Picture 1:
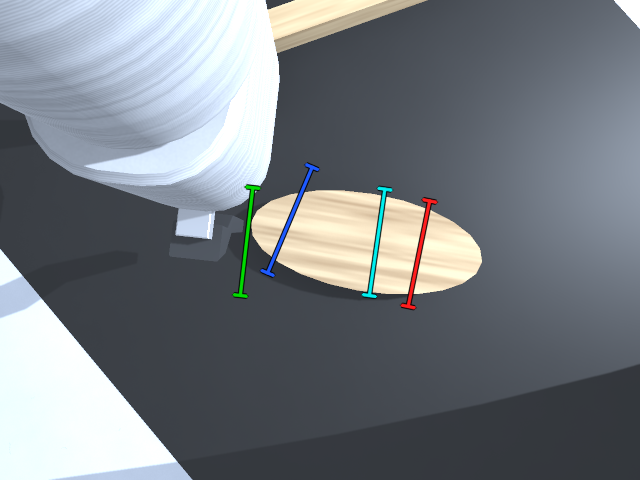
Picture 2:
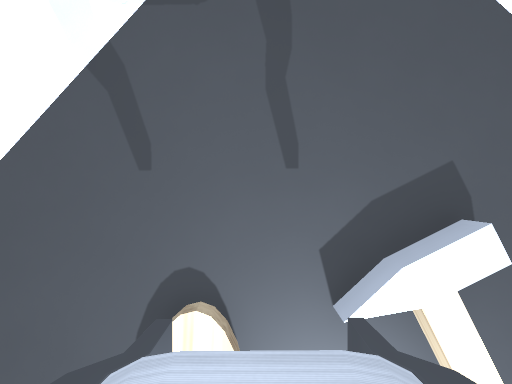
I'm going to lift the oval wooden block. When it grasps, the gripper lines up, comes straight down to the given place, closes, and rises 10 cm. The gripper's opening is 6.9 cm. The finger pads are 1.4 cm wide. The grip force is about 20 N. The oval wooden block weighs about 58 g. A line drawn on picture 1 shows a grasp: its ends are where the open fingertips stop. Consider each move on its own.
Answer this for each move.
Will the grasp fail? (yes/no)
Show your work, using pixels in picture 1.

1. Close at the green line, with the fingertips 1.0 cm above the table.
Open fingertips: [240, 295] and [252, 187]
Way in: clear.
The fingers overlap it by 0.4 cm from their tips.
They only catch its edge, so the first finger pushes it aside.
Answer: yes

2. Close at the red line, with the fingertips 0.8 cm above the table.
Open fingertips: [408, 306] and [429, 200]
Way in: clear.
The fingers overlap it by 0.6 cm from their tips.
Width at the pads: 5.5 cm
Once gripped, the pads press on it about 10° from head-on.
Weight: about 58 g
Center of mass: [365, 242], 3.5 cm horizontally from the middle of where it's gripped
The pads can hold that.
Answer: no

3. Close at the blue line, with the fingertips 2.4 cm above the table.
Open fingertips: [267, 272] and [312, 167]
Way in: clear.
Between the pads: nothing. They close 1.0 cm short of it.
Answer: yes
